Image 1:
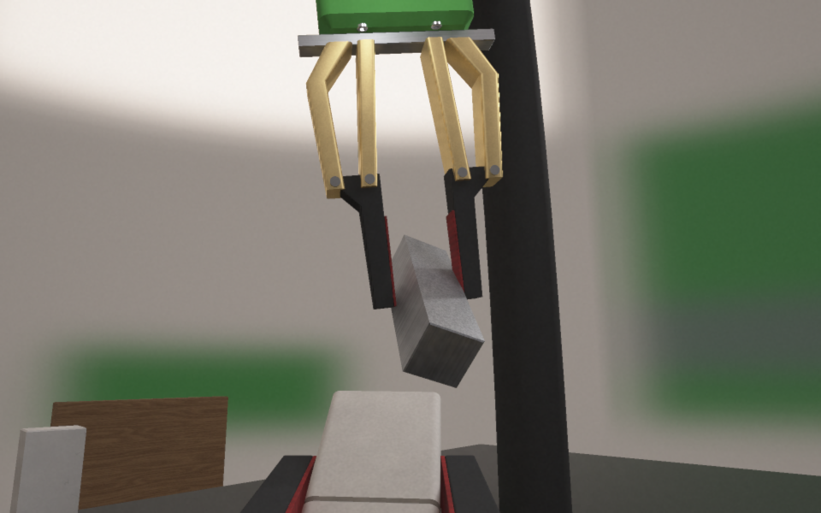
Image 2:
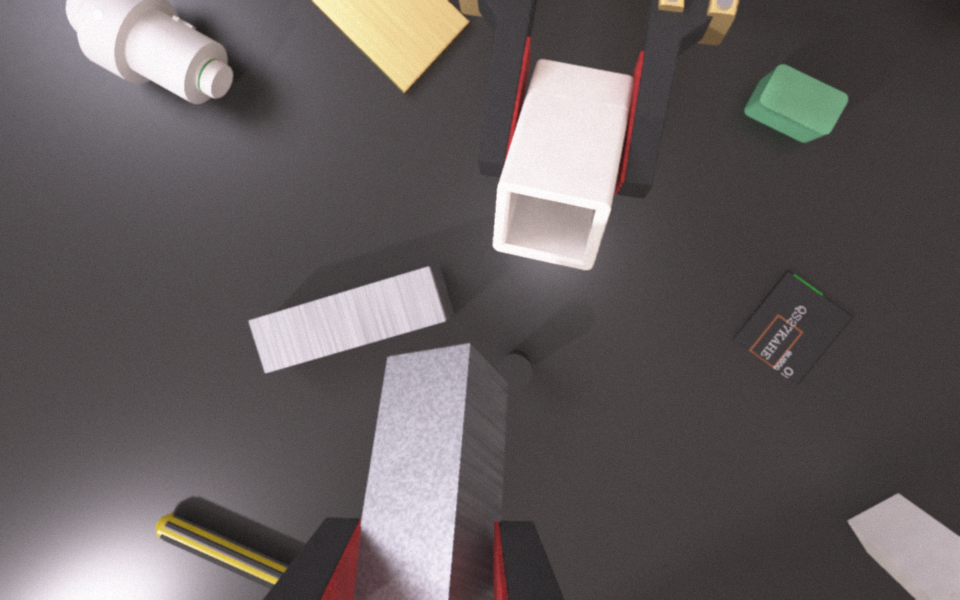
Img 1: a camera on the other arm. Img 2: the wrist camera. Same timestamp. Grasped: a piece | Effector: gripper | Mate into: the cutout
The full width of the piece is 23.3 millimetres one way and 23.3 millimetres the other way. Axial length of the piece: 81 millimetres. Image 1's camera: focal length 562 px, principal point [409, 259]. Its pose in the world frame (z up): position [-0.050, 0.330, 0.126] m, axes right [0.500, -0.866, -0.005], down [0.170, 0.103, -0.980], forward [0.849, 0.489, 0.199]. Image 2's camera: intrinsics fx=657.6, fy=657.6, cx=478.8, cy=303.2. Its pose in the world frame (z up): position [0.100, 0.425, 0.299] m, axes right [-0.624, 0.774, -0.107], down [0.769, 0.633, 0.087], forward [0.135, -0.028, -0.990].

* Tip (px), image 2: [449, 368]
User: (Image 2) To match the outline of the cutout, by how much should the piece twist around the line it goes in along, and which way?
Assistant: Clockwise, 26.8°.
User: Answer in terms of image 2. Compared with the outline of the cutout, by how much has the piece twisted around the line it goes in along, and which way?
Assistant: Anticlockwise, 26.8°.
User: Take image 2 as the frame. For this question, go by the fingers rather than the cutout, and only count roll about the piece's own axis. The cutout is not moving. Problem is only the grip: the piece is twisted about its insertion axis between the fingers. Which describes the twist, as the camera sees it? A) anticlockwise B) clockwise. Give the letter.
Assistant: A
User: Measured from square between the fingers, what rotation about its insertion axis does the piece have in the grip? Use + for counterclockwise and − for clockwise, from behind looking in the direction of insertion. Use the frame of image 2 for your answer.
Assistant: 26.3°
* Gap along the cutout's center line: 46.5 mm
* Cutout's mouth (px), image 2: [547, 229]
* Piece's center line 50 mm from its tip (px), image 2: [428, 573]
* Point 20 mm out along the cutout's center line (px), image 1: [393, 388]
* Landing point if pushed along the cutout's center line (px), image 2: [491, 231]
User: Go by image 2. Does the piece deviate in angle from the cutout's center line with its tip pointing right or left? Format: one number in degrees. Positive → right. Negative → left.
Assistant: -10.1
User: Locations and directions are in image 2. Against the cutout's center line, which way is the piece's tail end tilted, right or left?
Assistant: Right
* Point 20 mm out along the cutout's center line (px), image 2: [533, 286]
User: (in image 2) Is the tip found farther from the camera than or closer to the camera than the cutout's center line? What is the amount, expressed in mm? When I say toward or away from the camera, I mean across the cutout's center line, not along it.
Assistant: Farther, 7.8 mm
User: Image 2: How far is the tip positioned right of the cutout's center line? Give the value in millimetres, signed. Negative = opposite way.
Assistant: -15.7
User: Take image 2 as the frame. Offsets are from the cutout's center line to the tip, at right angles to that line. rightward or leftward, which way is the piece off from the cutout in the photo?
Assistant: leftward
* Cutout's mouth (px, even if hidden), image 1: [388, 431]
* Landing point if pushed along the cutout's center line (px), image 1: [443, 449]
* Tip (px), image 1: [443, 357]
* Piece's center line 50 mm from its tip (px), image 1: [424, 292]
